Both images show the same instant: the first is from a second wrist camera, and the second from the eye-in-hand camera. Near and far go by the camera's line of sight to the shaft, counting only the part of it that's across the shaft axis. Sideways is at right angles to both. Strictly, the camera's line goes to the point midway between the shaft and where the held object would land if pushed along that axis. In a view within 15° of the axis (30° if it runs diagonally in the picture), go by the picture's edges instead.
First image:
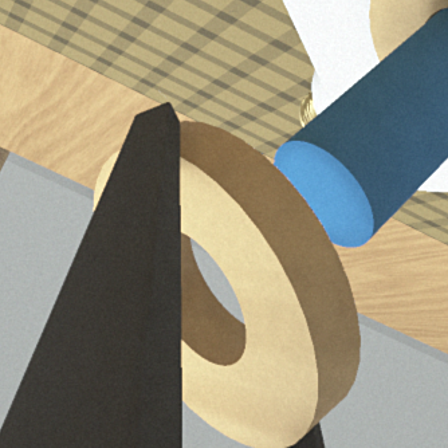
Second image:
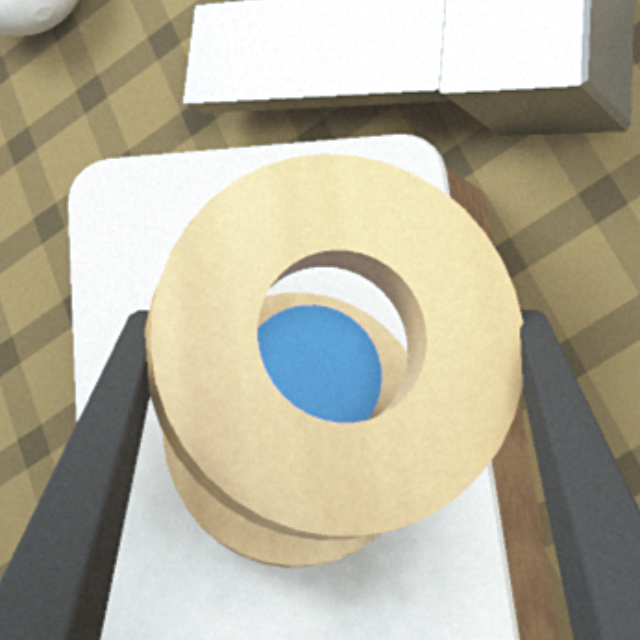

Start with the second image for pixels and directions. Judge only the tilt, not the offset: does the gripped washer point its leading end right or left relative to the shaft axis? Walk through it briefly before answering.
Leading end at (327, 348)
10 mm back along its center line: (351, 327)
If it were straight, that would be at (334, 325)
The difference has a component of 16.8 px right
At about 11.35 px/mm, that's 16.8 / 11.35 = 1.5 mm
Its tail end leans asin(1.5 / 10) = 9° that way, so its leading end points left
Answer: Left
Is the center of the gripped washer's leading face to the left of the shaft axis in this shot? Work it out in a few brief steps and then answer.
Leading end at (327, 348), shaft at (310, 375)
Gap along the axis ≈ 14.8 mm
Pushed straight on, it lands at (318, 376)
Its miss has a component of 7.7 px right
Scale that way ≈ 9.49 px/mm
Offset = 7.7 / 9.49 = 0.8 mm
Answer: No
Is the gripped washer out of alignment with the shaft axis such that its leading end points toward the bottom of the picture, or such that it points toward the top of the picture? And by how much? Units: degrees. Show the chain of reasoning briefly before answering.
Leading end at (327, 348)
10 mm back along its center line: (351, 327)
If it were straight, that would be at (334, 325)
The difference has a component of 1.3 px toward the bottom of the picture
At about 11.28 px/mm, that's 1.3 / 11.28 = 0.1 mm
Its tail end leans asin(0.1 / 10) = 1° that way, so its leading end points toward the top of the picture
Answer: 1° up
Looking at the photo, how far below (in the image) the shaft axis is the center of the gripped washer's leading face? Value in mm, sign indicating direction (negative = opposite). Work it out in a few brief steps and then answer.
Leading end at (327, 348), shaft at (310, 375)
Gap along the axis ≈ 14.8 mm
Pushed straight on, it lands at (318, 376)
Its miss has a component of 1.4 px toward the bottom of the picture
Scale that way ≈ 9.56 px/mm
Offset = 1.4 / 9.56 = 0.1 mm
Answer: 0.1
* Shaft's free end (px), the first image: (321, 194)
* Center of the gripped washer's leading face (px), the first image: (237, 265)
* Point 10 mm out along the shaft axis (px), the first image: (267, 245)
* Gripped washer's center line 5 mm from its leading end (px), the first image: (204, 288)
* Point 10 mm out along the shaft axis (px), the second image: (316, 356)
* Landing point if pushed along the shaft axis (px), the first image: (320, 189)
